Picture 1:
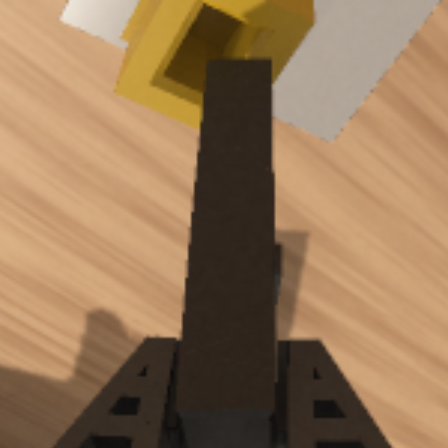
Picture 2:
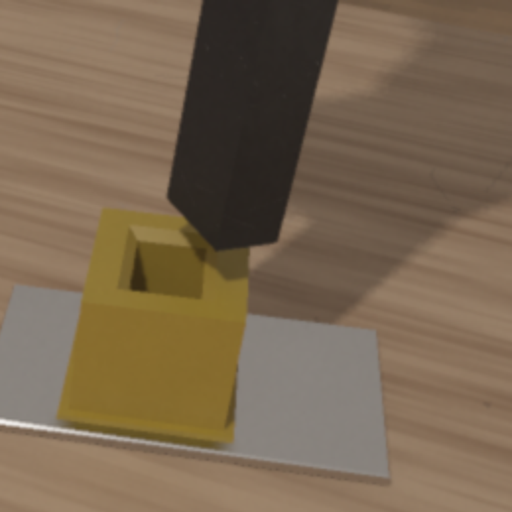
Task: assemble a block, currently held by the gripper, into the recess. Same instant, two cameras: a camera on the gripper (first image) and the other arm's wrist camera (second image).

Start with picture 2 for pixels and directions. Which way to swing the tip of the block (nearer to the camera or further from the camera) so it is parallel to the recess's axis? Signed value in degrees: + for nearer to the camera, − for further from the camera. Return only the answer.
0

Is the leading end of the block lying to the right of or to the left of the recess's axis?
right

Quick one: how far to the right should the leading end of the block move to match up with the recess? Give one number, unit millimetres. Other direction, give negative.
-7.7

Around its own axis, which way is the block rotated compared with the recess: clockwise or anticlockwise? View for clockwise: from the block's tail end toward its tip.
anticlockwise

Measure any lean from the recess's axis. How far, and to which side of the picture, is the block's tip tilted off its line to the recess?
2° to the left

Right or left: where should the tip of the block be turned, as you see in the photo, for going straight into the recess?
right
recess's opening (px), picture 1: (210, 58)
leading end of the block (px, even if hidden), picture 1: (241, 96)
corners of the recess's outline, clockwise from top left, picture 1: (203, 7), (261, 35), (216, 105), (161, 80)
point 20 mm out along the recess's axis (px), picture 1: (201, 116)
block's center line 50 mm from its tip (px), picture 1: (234, 289)
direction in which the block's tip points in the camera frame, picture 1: [-0.03, -0.64, 0.77]
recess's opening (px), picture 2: (169, 261)
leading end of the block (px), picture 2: (219, 223)
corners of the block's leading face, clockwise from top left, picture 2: (170, 203), (223, 196), (271, 244), (216, 251)
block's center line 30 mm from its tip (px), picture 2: (255, 59)
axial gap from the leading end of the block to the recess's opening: 8.6 mm
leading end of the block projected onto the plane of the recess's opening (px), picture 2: (212, 265)
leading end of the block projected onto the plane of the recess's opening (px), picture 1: (243, 72)

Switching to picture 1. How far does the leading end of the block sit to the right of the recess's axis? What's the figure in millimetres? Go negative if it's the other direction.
7.3

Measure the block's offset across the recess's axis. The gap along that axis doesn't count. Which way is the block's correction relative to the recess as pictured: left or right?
Left
